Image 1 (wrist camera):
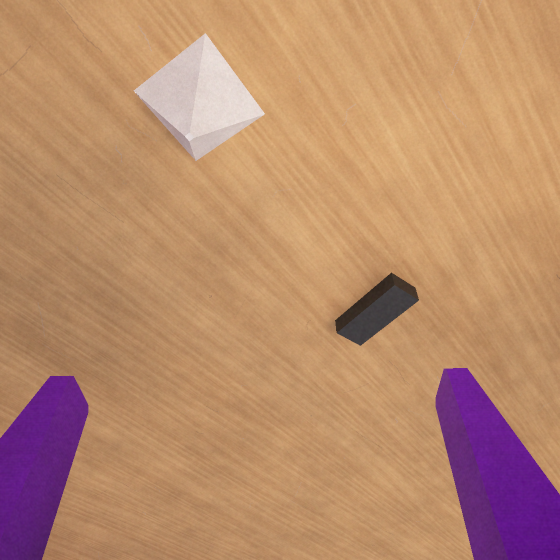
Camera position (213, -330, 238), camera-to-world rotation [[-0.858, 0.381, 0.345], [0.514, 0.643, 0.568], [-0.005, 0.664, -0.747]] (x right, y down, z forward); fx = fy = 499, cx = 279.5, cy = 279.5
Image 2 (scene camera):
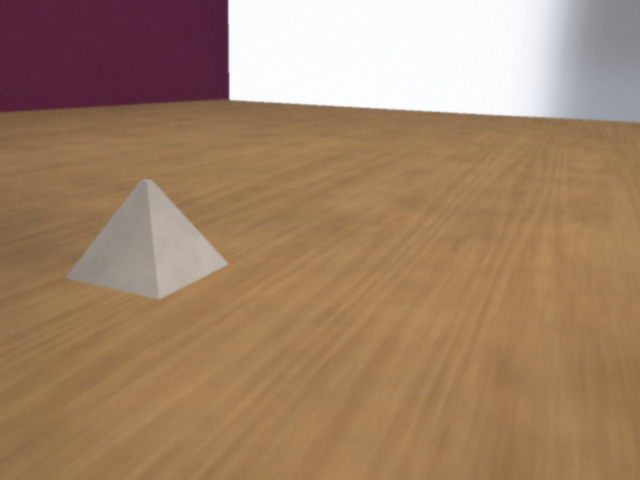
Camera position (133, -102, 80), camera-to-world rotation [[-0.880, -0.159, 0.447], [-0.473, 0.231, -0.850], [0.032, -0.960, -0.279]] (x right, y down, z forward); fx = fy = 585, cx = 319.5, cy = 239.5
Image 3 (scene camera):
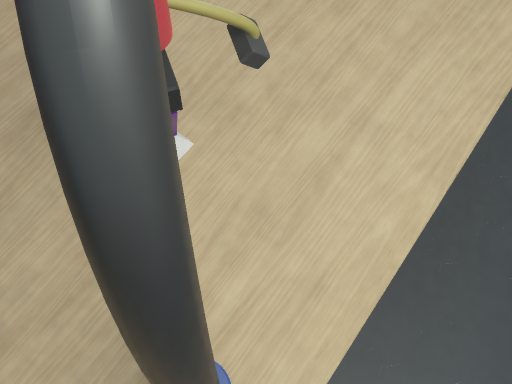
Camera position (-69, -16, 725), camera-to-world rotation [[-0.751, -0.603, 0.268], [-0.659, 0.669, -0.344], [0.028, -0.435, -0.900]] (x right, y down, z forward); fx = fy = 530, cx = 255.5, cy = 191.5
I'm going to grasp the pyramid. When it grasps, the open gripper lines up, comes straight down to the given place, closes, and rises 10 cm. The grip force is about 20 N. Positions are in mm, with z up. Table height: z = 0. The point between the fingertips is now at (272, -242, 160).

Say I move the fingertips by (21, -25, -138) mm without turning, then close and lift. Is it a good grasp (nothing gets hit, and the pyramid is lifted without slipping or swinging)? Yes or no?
No

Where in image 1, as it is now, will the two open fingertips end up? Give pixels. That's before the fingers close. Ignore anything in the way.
(99, 124) and (302, 117)

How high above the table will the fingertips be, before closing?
23 mm
